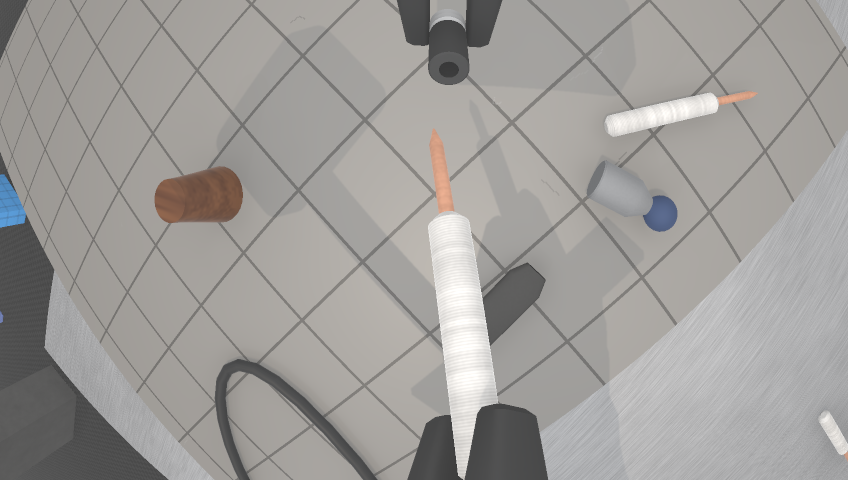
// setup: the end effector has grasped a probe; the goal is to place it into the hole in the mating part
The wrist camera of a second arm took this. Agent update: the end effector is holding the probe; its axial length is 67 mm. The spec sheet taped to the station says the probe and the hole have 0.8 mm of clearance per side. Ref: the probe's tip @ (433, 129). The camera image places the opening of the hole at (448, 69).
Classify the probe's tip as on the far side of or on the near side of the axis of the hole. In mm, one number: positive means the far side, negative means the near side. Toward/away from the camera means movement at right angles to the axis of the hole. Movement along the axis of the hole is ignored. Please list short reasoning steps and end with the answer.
Tip at (433, 129), hole at (448, 69)
Gap along the axis ≈ 14.4 mm
Pushed straight in, it lands at (434, 88)
Its miss has a component of 18.2 px to the far side
Scale that way ≈ 3.47 px/mm
Offset = 18.2 / 3.47 = 5.2 mm
Answer: 5.2
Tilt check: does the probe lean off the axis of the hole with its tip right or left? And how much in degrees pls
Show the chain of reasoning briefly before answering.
Tip at (433, 129)
50 mm back along its center line: (470, 375)
If it were straight, that would be at (428, 371)
The difference has a component of 42.0 px right
At about 6.62 px/mm, that's 42.0 / 6.62 = 6.3 mm
Its back end leans asin(6.3 / 50) = 7° that way, so its tip points left
Answer: left, 7 degrees
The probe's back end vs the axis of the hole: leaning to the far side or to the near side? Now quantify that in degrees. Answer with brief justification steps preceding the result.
If it were straight, the probe would be seen about 43° from end-on
It's seen about 49° from end-on
Its back end leans 49 - 43 = 6° to the far side, so its tip points to the near side
Answer: far side, 6 degrees
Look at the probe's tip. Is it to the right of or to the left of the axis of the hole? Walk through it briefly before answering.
Tip at (433, 129), hole at (448, 69)
Gap along the axis ≈ 14.4 mm
Pushed straight in, it lands at (434, 88)
Its miss has a component of 14.6 px left
Scale that way ≈ 4.38 px/mm
Offset = 14.6 / 4.38 = 3.3 mm
Answer: left
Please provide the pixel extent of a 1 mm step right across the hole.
4.5
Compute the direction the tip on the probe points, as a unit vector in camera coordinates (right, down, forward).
[-0.10, -0.89, 0.45]
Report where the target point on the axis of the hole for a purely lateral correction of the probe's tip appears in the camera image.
(450, 110)
